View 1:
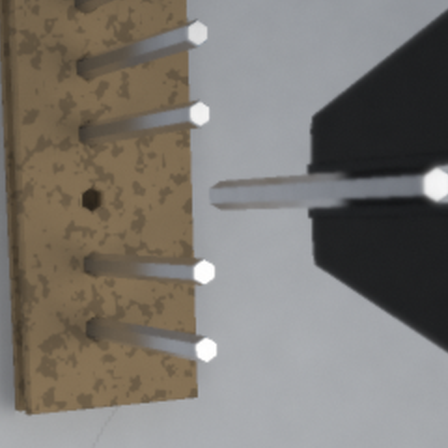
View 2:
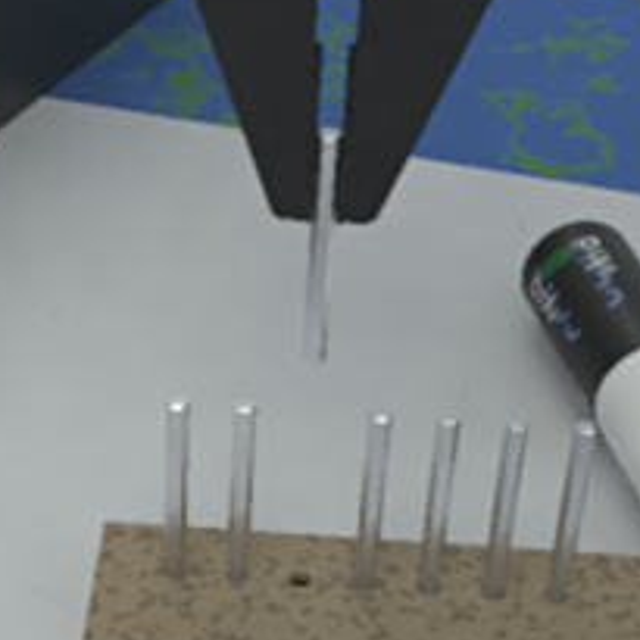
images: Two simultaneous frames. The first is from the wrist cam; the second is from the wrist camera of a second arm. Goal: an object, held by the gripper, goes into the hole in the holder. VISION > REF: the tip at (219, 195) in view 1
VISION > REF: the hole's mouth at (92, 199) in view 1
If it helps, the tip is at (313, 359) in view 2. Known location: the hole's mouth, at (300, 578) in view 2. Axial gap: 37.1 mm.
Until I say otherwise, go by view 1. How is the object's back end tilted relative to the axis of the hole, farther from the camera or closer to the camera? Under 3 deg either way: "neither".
neither
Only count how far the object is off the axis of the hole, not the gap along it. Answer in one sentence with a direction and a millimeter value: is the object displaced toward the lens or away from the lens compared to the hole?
It is displaced 1.9 mm toward the lens.
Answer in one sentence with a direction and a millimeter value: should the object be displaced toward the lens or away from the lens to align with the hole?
It should be displaced 1.9 mm away from the lens.
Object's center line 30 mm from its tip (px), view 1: (404, 186)
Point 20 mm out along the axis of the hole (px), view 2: (308, 468)
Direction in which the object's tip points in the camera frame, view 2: [-0.01, 0.83, 0.56]
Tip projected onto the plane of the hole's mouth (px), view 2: (298, 570)
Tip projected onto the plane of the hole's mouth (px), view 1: (80, 202)
